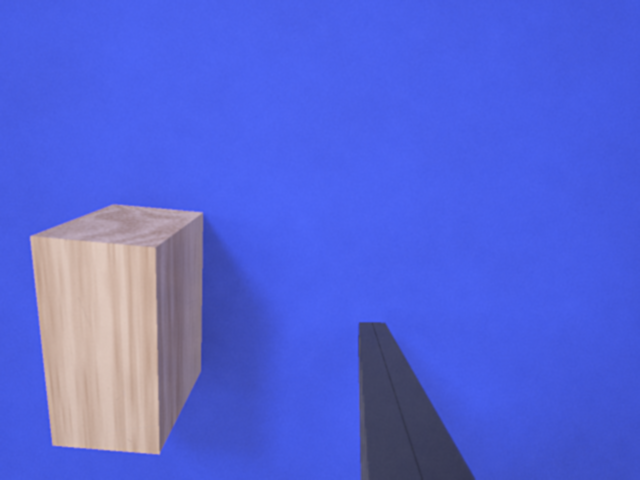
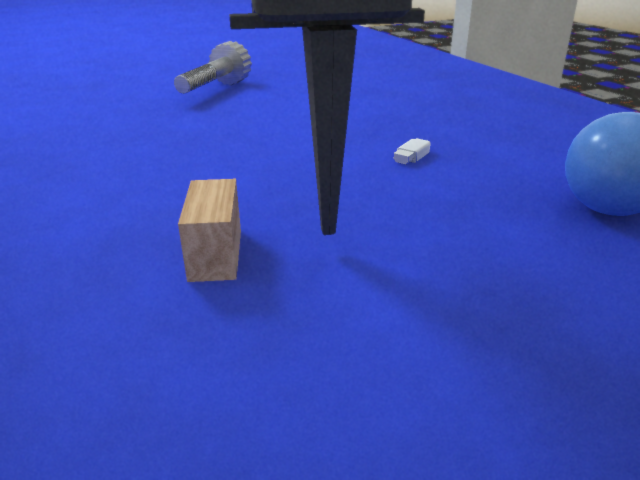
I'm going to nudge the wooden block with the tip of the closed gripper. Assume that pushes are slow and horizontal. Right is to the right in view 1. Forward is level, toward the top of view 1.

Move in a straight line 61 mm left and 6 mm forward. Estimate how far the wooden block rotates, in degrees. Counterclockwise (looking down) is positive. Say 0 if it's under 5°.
0
